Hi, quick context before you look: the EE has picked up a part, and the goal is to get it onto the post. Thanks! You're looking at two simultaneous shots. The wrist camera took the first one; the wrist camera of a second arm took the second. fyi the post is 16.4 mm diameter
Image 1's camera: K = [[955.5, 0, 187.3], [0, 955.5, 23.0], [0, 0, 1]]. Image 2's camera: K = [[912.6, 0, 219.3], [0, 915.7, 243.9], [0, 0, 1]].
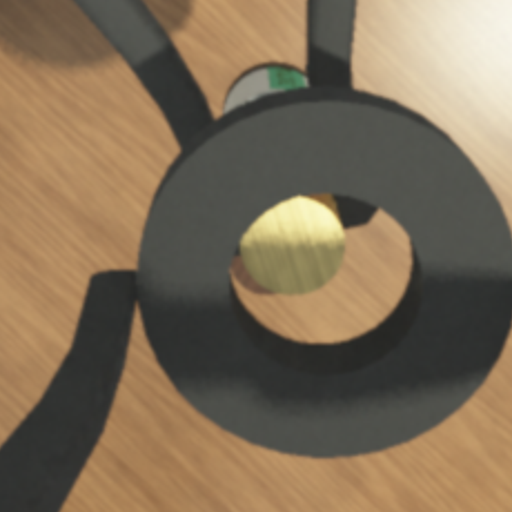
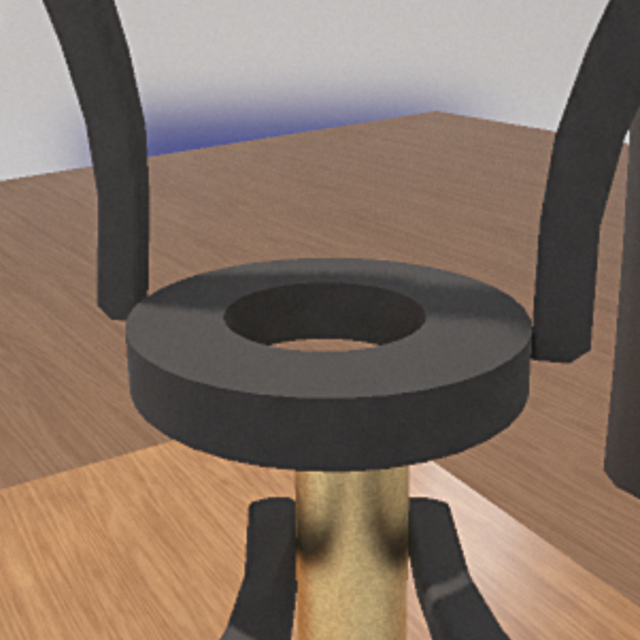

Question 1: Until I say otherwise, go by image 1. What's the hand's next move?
It's lined up and straight, so guide it straight on.
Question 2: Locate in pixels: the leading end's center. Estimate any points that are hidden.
(319, 259)
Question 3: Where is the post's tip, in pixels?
(292, 246)
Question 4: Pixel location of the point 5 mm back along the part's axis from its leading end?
(322, 273)
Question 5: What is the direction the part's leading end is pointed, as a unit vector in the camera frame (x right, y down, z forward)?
[0.05, -0.17, 0.98]
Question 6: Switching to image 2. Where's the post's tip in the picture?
(351, 387)
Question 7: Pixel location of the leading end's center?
(324, 375)
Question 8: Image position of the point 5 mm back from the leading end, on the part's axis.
(323, 342)
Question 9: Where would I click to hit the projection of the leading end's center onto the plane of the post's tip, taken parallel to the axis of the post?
(324, 379)
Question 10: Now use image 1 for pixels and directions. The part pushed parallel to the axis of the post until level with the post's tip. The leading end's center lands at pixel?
(319, 257)
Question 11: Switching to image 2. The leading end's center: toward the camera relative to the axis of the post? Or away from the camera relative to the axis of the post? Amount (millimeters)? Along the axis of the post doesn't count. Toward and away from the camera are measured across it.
away, 2.6 mm
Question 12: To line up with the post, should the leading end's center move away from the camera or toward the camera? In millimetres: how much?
toward, 2.6 mm
